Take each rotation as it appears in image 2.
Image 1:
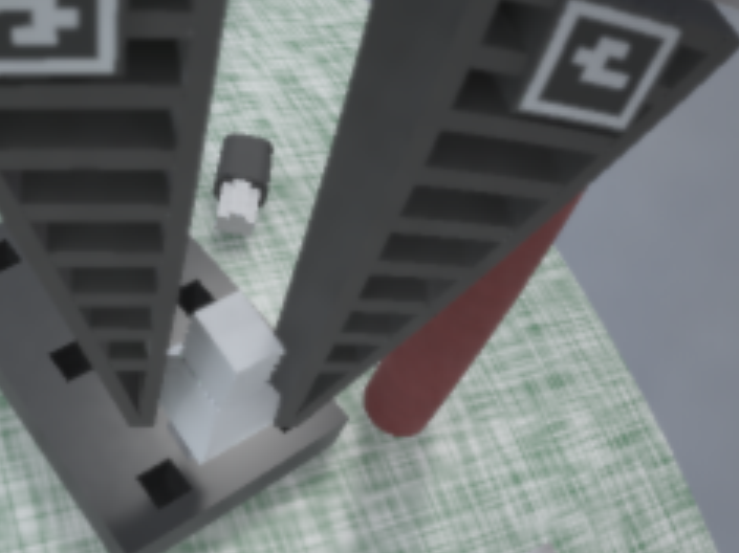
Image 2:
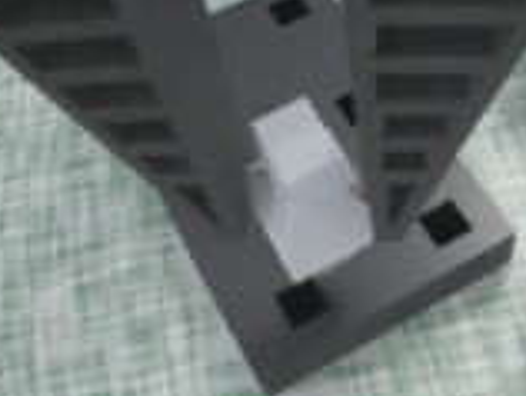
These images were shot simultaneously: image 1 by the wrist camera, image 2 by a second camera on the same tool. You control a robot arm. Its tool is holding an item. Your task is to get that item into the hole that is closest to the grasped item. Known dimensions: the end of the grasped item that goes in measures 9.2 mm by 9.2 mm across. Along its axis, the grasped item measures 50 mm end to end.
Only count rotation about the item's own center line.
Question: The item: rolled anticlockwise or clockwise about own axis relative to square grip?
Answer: anticlockwise

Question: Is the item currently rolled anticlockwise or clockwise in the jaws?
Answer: anticlockwise
